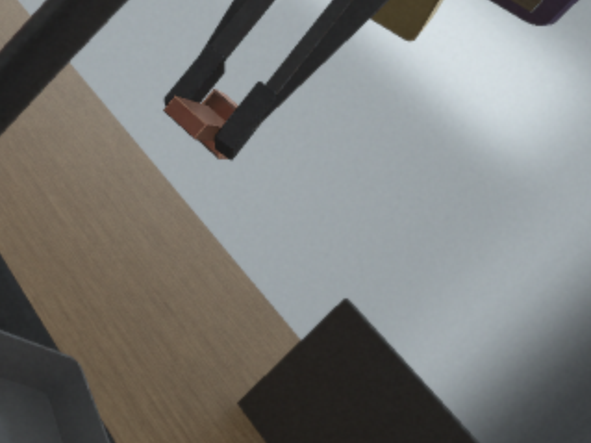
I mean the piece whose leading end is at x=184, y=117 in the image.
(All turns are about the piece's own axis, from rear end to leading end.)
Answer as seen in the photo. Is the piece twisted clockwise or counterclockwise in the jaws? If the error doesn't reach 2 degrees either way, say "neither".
clockwise
